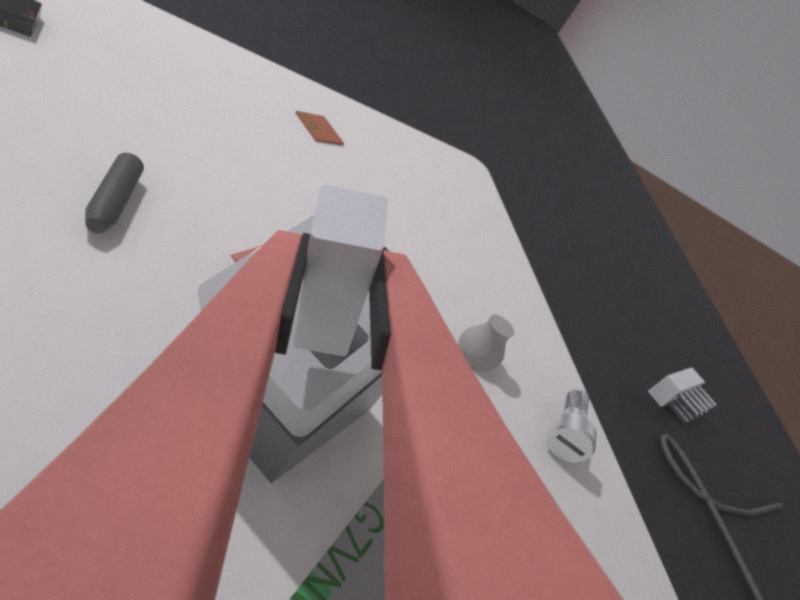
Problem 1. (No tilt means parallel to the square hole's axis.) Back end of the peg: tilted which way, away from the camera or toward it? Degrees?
Away from the camera, 3.2°
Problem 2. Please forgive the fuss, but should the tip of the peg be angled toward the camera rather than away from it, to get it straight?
No
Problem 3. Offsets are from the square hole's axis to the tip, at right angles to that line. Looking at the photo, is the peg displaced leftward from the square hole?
Yes
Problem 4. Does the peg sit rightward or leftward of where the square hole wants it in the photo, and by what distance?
Leftward, 2.9 mm
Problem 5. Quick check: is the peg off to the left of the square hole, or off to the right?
It's off to the left.
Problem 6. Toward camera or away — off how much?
5.1 mm toward the camera.
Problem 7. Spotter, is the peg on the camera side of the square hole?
Yes
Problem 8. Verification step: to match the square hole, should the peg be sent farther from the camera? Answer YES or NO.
YES
